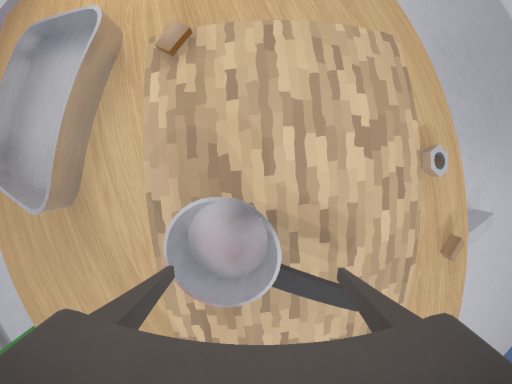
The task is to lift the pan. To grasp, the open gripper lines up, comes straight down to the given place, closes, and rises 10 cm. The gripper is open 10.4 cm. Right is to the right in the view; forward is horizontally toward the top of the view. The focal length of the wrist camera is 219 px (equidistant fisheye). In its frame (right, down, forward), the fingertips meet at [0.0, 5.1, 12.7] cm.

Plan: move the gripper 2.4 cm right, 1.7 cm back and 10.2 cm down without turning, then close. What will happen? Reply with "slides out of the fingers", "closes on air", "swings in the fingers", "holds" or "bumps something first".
holds
